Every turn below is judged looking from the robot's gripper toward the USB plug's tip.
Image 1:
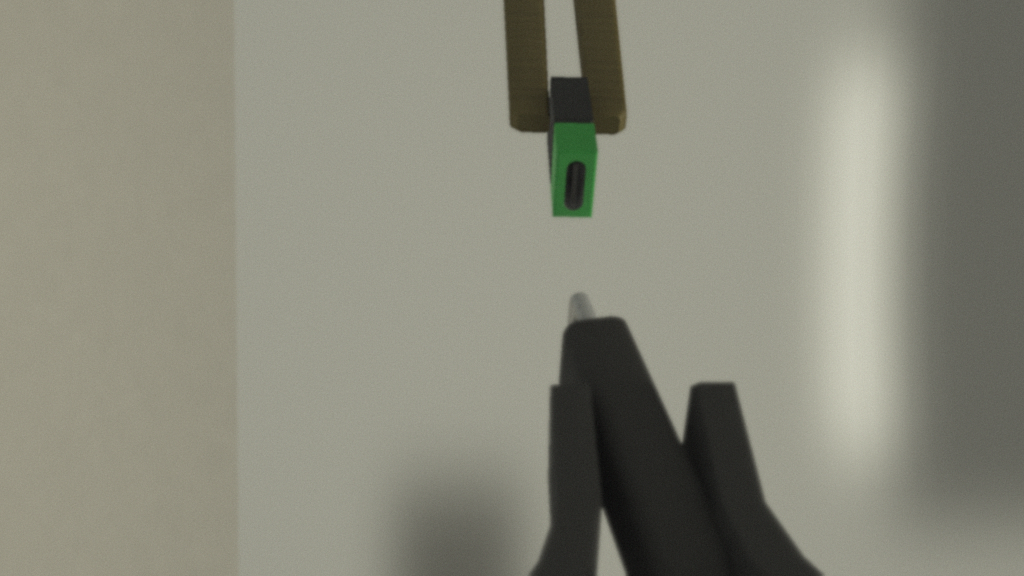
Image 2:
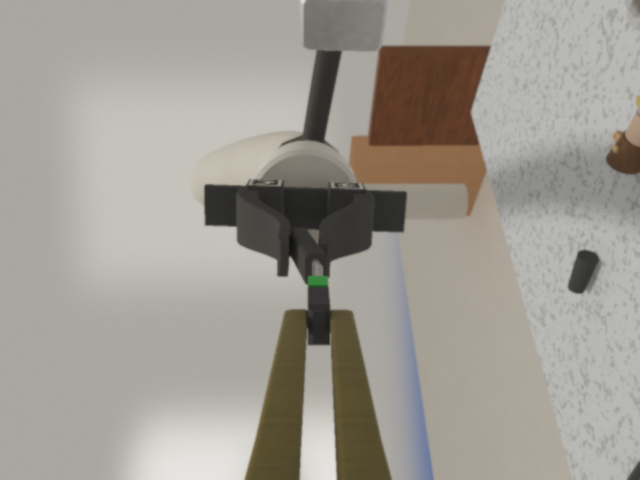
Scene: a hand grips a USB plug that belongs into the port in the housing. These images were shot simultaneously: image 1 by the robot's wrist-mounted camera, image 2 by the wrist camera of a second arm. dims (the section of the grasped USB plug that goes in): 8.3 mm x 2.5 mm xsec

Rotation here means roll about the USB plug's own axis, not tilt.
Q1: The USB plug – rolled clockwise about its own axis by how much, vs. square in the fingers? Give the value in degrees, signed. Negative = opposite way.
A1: 2
